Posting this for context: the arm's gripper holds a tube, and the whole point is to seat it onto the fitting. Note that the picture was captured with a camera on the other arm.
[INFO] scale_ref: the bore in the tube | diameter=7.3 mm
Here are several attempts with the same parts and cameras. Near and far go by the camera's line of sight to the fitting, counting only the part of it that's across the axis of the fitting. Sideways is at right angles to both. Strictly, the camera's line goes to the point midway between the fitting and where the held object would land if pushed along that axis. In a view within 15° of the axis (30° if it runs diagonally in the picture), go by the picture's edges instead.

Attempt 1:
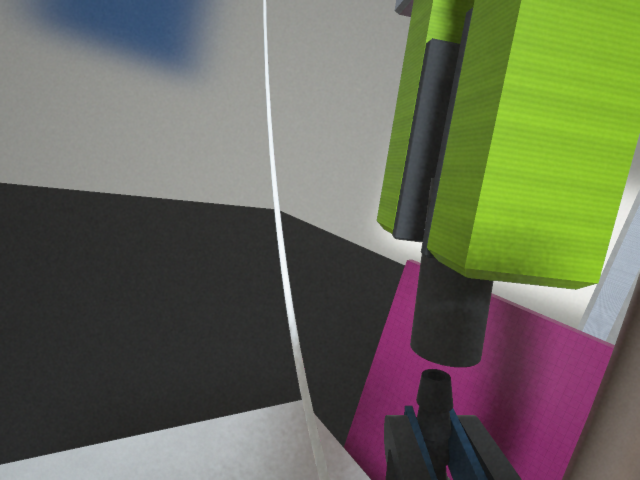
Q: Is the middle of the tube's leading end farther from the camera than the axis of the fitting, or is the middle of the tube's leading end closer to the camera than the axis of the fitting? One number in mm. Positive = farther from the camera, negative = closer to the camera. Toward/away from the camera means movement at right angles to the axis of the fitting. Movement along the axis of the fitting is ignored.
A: 1
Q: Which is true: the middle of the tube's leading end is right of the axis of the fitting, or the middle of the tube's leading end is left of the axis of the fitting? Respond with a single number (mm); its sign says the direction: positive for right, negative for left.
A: 1
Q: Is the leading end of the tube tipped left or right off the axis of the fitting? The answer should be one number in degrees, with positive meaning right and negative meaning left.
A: -4
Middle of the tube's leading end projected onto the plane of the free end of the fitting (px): (443, 375)

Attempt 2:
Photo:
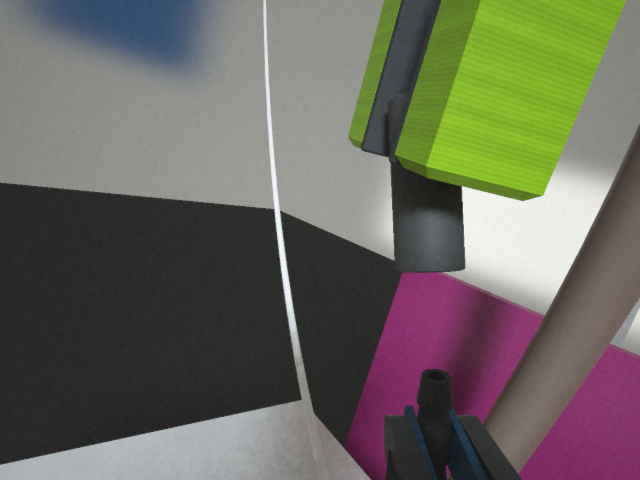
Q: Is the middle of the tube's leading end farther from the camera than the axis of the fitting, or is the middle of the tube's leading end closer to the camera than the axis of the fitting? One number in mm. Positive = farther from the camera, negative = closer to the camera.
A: 3
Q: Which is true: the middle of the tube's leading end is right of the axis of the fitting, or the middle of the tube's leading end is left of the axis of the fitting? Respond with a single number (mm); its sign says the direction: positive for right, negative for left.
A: -2
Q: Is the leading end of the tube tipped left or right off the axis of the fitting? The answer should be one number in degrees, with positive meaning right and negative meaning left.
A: 6
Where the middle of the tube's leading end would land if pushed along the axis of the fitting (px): (424, 367)

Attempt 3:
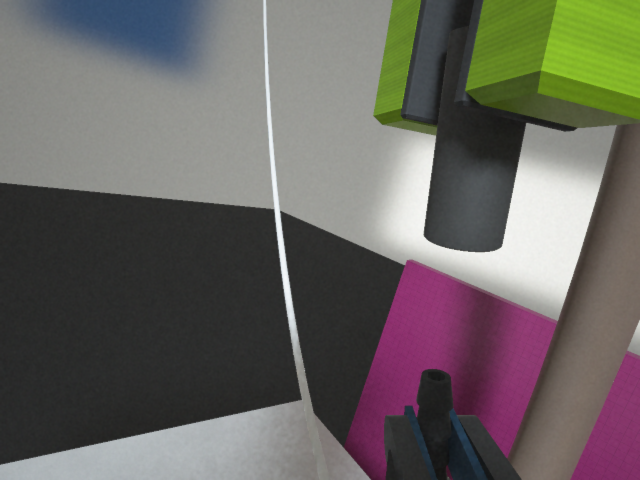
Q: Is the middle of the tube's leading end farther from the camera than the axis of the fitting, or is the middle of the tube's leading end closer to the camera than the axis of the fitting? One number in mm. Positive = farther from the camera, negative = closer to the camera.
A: -2
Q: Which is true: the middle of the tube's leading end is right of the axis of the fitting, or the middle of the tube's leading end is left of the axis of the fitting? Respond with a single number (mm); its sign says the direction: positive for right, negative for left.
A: 3
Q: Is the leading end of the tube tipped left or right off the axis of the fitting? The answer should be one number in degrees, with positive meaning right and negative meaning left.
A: -5
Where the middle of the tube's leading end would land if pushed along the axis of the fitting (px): (451, 383)

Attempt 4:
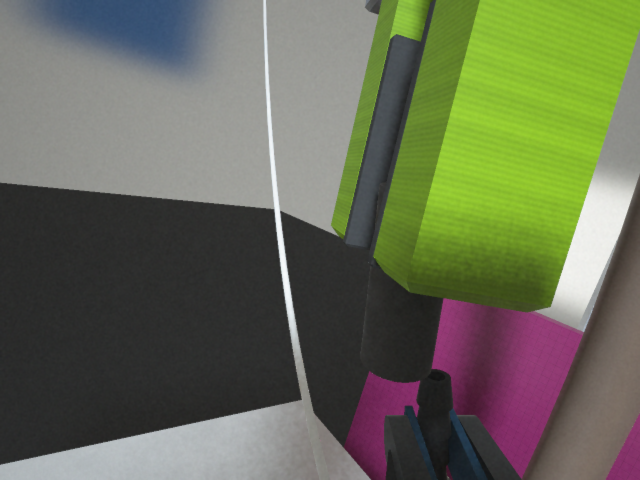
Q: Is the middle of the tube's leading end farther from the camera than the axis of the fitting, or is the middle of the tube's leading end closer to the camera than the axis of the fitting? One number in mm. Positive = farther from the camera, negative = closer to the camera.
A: -4
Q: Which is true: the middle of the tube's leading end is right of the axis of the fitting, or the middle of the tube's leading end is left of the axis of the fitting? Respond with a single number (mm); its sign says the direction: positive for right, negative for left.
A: -7
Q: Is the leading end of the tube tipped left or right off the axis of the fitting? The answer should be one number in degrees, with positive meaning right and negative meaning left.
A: -5
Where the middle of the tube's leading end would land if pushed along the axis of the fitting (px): (394, 382)

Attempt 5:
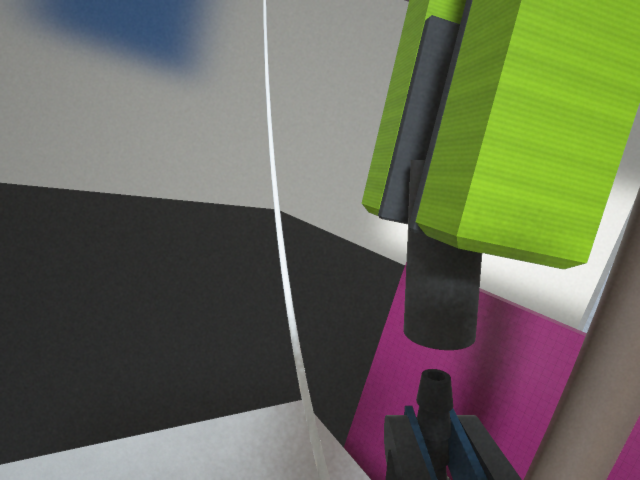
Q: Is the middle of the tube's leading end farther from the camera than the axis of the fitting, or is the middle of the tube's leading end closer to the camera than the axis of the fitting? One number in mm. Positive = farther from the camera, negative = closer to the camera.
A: 0
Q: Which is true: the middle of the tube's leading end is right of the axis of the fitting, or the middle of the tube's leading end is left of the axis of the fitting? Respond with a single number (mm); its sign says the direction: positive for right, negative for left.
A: 0
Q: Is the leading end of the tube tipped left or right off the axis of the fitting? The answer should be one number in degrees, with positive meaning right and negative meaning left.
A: 0
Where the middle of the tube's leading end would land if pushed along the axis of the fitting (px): (436, 375)

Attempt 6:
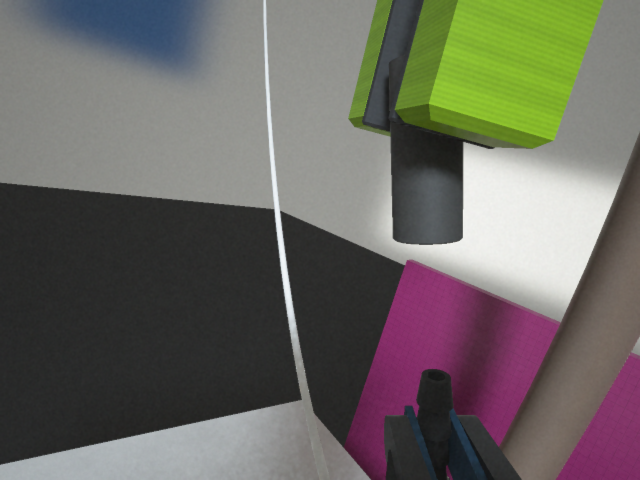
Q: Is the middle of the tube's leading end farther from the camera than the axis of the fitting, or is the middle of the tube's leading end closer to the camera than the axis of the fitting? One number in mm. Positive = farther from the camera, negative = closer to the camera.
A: 4
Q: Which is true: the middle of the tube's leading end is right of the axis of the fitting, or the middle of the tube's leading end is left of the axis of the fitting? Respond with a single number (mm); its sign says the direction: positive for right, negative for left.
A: -3
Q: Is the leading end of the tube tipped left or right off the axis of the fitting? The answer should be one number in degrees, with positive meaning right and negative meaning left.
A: 3
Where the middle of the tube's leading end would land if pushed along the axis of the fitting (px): (420, 363)

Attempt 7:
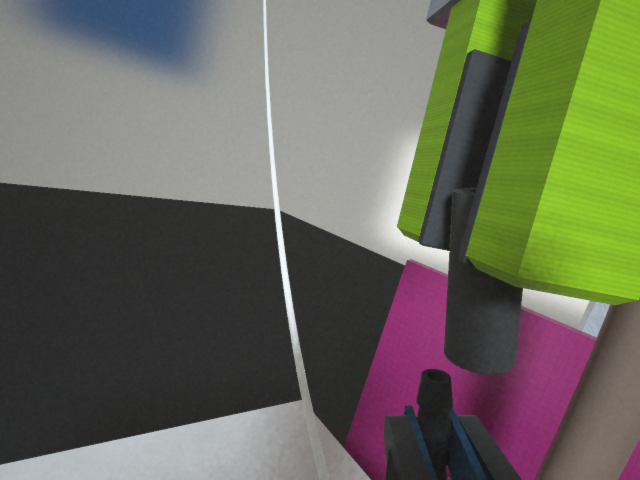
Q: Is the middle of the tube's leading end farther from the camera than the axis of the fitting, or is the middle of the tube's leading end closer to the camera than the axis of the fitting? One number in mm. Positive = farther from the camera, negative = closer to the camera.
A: 5
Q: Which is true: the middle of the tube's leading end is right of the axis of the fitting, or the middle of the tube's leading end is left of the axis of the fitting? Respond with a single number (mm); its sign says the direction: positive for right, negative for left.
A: 7
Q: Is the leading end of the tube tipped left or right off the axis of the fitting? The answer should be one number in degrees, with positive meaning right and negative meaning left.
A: 0
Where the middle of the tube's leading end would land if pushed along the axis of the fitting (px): (477, 370)

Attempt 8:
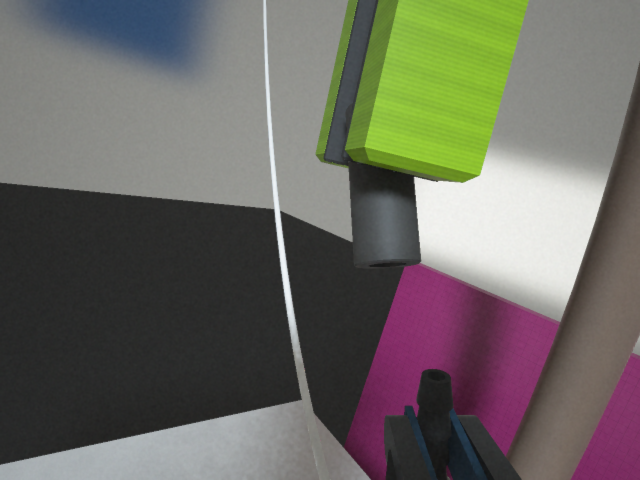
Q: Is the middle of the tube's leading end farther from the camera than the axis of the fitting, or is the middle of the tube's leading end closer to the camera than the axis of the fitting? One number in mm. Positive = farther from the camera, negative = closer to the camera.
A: 3
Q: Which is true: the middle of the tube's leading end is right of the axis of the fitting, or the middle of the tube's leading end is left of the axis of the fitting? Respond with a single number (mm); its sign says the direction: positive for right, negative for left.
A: -10
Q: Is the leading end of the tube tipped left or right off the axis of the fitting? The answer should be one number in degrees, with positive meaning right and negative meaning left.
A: 7
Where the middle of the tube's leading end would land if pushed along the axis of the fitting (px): (384, 363)
